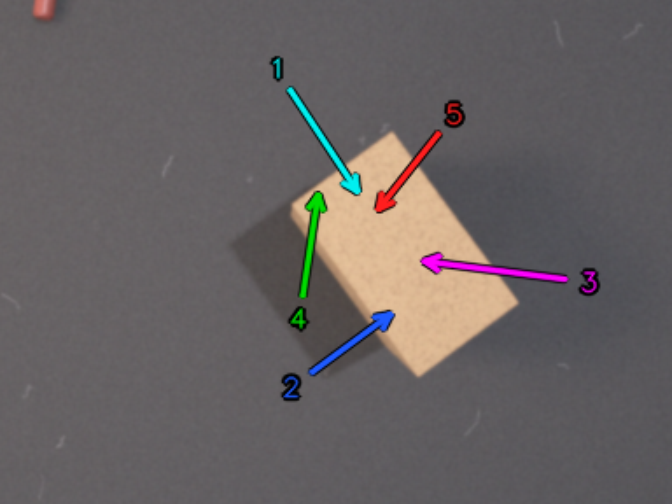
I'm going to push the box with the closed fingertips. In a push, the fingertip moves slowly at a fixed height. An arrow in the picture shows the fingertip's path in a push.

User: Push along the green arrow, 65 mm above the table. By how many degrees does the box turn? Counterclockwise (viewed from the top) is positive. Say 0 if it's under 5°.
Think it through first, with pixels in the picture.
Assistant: The push goes from (302, 295) to (318, 195).
In the picture, it goes mostly up.
The center of mass is at (388, 253). Projected to the push's height, it's at (398, 253).
The push's line passes left of the center of mass.
Pushing up, left of the center of mass, turns it clockwise.
Answer: -21
